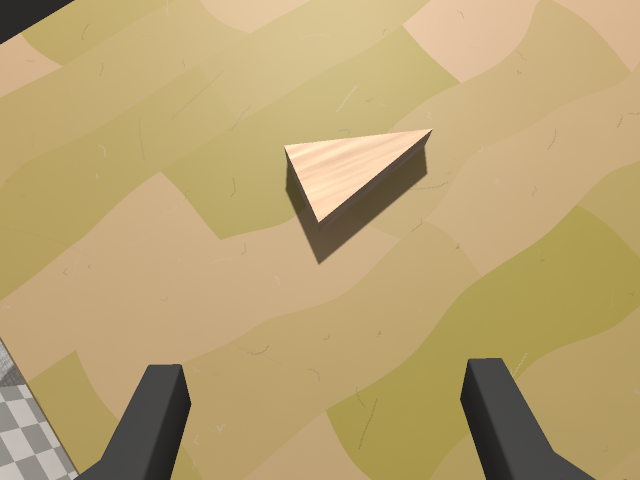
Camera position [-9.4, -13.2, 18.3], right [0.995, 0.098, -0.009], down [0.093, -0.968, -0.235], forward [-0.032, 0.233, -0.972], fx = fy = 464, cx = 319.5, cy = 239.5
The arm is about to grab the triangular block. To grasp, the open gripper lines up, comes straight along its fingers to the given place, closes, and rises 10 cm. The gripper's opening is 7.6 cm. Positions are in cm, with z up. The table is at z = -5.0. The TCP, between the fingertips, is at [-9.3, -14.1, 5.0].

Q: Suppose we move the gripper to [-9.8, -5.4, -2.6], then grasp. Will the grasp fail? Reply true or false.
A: true

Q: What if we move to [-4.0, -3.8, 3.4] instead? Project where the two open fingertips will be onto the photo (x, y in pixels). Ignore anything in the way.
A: [392, 98] and [607, 93]

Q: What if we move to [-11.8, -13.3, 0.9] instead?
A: [155, 348] and [363, 344]

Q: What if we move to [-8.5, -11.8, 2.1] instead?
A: [242, 314] and [462, 309]

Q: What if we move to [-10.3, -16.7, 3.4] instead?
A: [153, 471] and [412, 467]

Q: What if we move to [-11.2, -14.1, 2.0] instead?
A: [156, 373] and [381, 369]

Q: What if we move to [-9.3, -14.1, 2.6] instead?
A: [208, 380] and [442, 375]
